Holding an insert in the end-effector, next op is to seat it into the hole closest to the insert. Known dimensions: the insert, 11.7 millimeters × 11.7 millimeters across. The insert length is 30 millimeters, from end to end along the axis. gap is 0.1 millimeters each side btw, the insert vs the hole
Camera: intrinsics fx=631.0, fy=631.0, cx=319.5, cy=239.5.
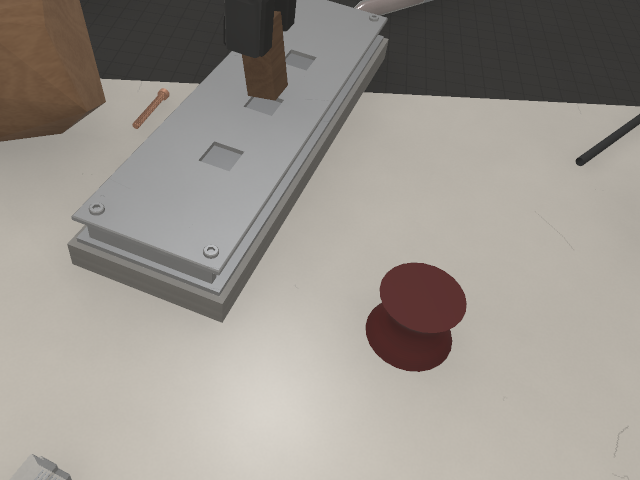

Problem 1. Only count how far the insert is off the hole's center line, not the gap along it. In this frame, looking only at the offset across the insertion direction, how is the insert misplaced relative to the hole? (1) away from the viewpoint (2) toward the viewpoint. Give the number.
1

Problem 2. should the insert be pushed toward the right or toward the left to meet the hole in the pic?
toward the left

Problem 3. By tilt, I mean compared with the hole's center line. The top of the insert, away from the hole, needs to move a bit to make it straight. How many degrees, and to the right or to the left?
9.4° to the right

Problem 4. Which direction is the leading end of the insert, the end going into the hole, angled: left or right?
right

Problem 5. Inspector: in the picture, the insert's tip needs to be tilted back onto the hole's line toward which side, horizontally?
Left
